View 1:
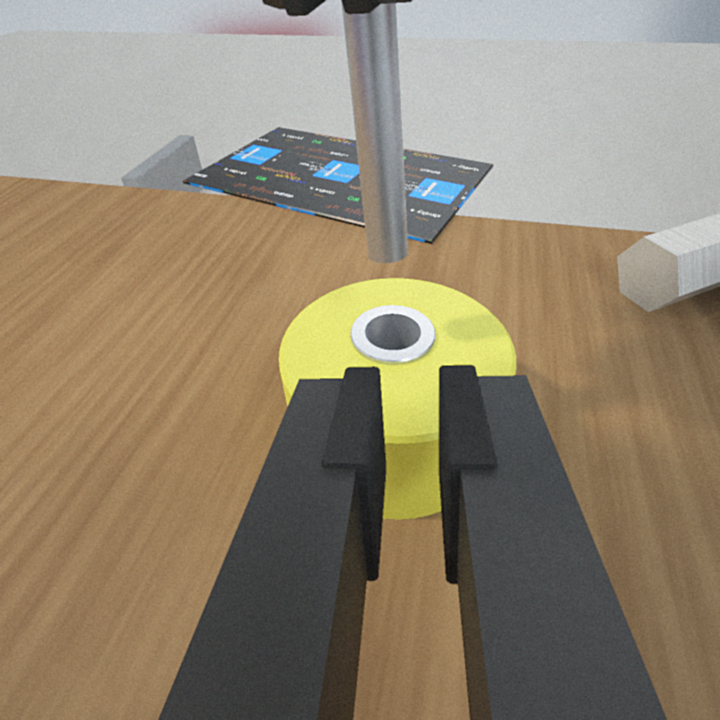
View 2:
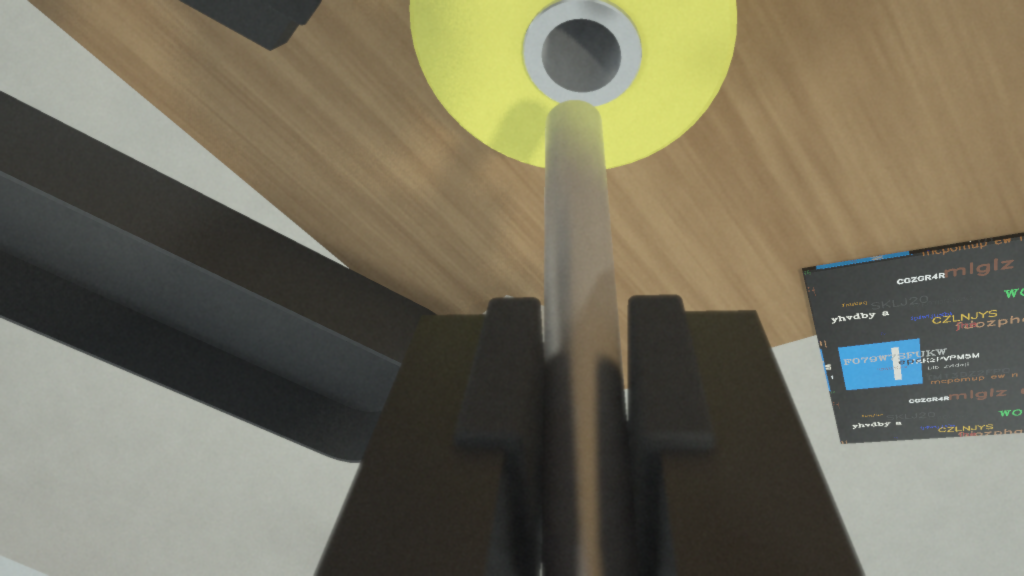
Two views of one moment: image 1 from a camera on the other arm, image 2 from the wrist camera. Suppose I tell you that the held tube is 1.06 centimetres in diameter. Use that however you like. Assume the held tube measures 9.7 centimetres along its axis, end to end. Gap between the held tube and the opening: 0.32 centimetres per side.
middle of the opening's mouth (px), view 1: (392, 331)
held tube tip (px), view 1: (388, 254)
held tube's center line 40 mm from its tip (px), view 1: (374, 79)
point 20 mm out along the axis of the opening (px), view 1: (394, 275)
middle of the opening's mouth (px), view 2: (581, 57)
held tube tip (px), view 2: (573, 124)
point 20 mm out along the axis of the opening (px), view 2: (569, 109)
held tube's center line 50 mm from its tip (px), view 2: (581, 336)
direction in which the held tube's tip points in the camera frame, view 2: [0.04, -0.74, 0.67]
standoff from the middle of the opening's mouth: 26.3 mm
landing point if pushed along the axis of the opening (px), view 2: (588, 53)
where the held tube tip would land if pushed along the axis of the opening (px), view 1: (386, 330)
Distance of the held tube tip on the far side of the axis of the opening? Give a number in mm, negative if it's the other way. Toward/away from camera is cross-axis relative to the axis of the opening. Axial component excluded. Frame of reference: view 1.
0.5
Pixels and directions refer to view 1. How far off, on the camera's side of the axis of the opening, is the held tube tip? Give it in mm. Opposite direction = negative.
-0.5
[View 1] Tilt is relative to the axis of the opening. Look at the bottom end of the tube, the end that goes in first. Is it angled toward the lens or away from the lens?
toward
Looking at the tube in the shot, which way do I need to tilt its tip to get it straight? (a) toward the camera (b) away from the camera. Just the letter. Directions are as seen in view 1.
b
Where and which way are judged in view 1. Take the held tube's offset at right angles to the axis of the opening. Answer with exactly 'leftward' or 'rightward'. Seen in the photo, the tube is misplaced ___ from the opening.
leftward
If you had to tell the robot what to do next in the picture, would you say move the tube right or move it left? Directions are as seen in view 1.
I'd say move it right.
